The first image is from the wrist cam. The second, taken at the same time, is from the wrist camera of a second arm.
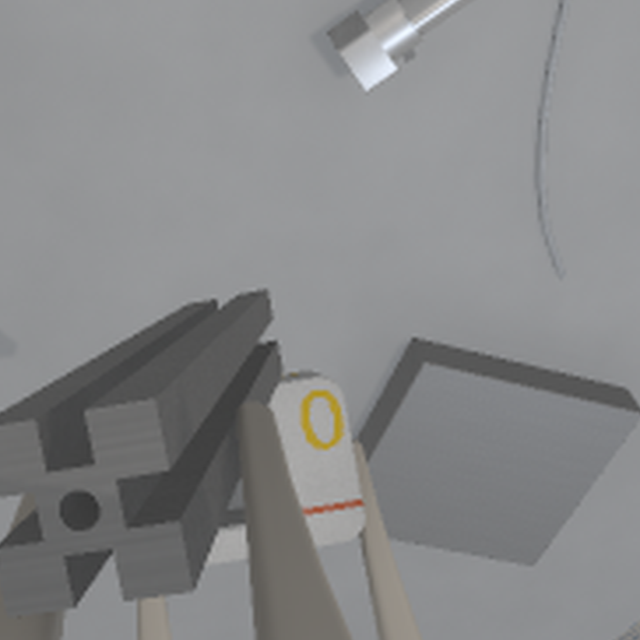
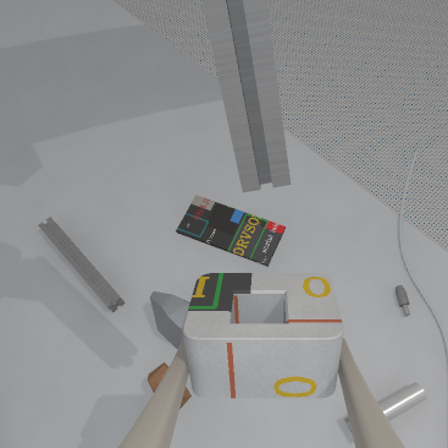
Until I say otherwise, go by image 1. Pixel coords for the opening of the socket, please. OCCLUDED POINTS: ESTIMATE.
(243, 485)

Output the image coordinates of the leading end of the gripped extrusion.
(235, 336)

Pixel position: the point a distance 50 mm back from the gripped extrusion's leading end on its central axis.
(200, 375)

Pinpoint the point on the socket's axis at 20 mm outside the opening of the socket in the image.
(249, 501)

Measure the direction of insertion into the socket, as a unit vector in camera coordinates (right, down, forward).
[0.03, -0.01, 1.00]

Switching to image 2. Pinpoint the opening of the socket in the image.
(258, 305)

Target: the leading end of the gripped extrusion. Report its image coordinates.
(266, 179)

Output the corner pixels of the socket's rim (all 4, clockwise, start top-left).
(233, 291), (284, 291), (286, 322), (229, 322)

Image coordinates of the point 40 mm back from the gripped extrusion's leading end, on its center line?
(240, 28)

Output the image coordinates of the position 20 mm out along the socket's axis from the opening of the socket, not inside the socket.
(257, 244)

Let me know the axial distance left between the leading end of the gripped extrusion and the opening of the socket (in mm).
27.4 mm

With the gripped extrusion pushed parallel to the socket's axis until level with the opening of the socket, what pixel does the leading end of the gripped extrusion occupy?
(266, 256)

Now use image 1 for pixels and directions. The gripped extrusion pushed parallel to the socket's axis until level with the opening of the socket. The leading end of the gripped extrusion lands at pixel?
(227, 334)

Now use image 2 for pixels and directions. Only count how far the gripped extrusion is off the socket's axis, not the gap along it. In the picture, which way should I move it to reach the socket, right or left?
left

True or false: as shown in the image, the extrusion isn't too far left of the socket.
True

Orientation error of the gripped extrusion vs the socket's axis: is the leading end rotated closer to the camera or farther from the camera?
Farther

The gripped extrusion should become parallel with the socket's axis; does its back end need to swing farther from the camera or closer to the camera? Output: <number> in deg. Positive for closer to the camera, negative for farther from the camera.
-3.5

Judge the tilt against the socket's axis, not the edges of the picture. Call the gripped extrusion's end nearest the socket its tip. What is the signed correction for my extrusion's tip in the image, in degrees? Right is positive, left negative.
-9.4°

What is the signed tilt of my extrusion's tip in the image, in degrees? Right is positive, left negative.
9.4°

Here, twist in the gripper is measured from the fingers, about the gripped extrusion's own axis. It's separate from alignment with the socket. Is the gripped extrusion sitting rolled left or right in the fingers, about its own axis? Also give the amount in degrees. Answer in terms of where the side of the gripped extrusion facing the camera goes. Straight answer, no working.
Right, 11.2°

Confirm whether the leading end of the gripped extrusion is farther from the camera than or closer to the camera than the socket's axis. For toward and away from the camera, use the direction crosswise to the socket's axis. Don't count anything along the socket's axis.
Farther

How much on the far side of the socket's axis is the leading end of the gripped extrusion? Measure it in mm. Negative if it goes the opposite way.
31.4
